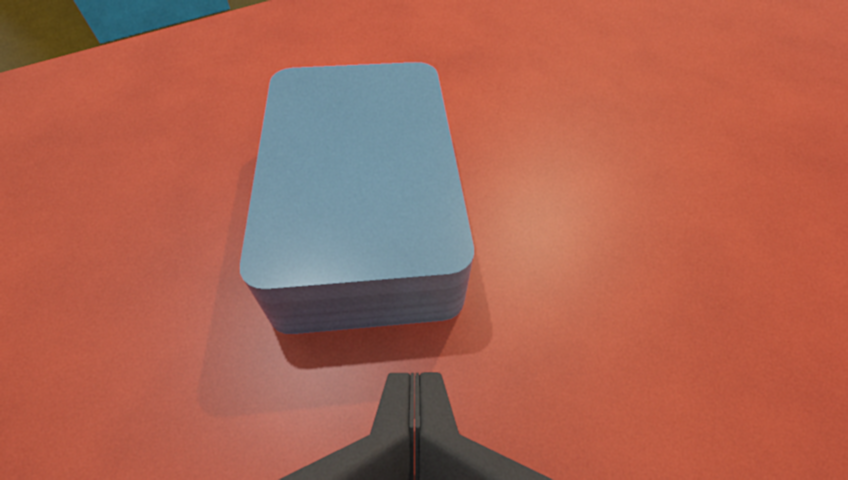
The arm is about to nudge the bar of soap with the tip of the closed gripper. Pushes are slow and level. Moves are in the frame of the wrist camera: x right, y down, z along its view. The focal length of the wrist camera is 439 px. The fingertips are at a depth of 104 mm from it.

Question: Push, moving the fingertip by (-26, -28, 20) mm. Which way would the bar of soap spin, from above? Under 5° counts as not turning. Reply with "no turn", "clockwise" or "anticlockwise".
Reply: clockwise
